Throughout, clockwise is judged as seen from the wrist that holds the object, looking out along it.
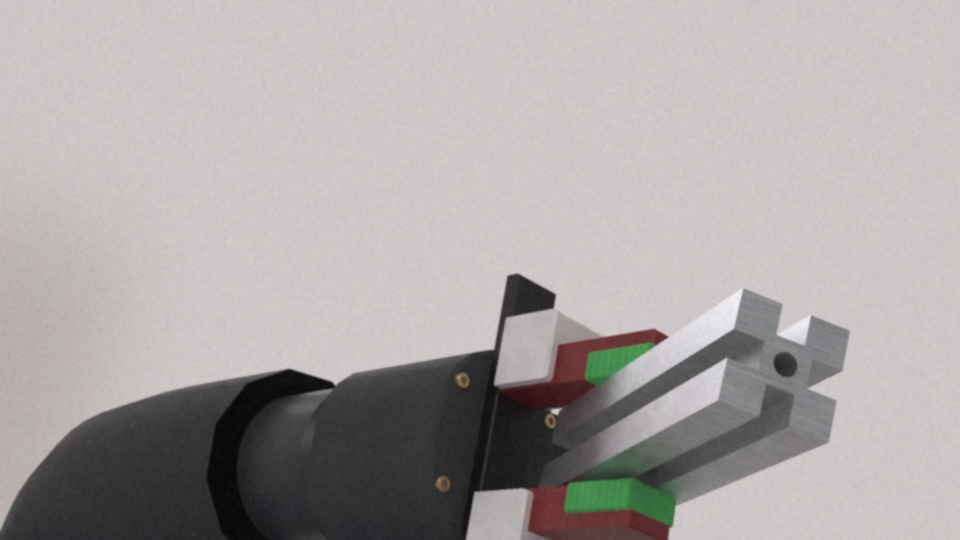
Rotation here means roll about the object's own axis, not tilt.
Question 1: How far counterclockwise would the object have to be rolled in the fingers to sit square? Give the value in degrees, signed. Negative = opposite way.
-6
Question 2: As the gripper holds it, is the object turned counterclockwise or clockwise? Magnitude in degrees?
6° counterclockwise
